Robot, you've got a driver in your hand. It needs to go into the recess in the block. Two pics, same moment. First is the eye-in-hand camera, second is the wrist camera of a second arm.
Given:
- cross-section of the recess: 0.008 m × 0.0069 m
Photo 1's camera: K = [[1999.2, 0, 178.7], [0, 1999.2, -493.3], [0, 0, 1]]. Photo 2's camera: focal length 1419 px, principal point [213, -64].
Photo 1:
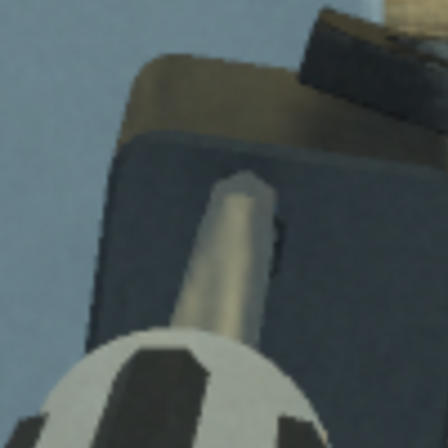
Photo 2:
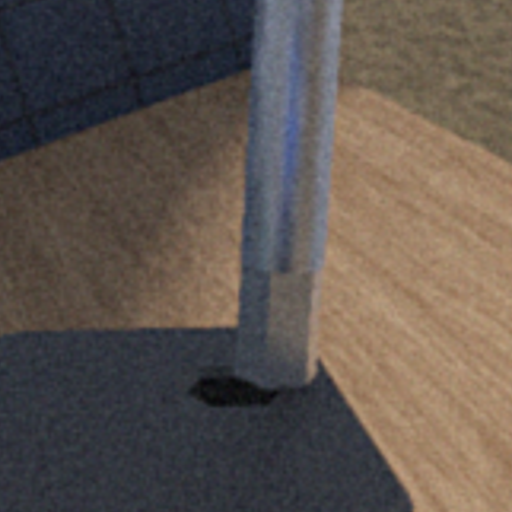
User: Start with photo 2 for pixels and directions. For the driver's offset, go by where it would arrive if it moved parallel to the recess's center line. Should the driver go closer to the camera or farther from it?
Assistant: Closer
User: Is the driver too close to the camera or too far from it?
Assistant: Too far
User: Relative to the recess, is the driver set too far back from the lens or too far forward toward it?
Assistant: Too far back from the lens, 1.1 mm.
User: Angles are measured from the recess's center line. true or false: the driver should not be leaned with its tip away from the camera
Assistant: false
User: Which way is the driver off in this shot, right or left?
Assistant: It's off to the right.
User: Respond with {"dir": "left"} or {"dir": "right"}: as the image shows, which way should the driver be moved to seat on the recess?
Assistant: {"dir": "left"}
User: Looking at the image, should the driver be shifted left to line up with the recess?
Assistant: Yes
